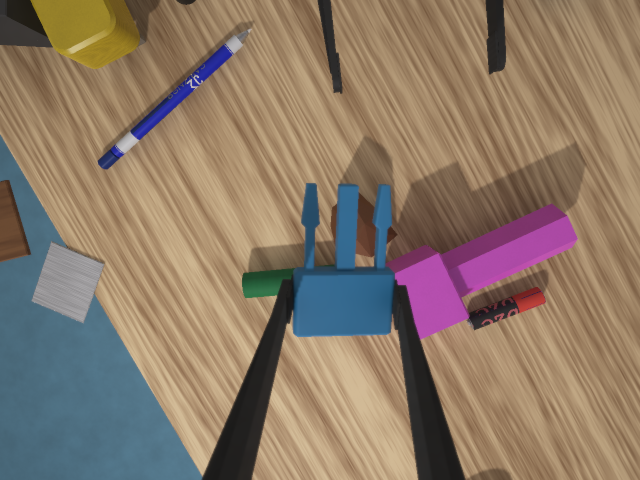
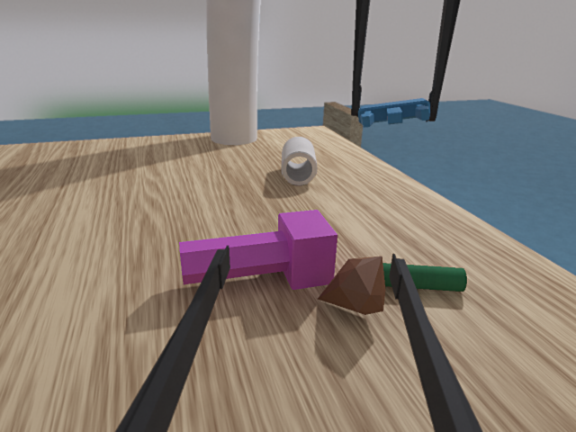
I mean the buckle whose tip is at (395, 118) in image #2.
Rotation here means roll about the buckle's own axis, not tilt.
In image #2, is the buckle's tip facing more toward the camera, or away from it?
Toward
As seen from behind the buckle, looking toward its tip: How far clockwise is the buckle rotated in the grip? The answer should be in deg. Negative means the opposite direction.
+11
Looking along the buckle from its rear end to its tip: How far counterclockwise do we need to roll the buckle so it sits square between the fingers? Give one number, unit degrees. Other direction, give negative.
+11
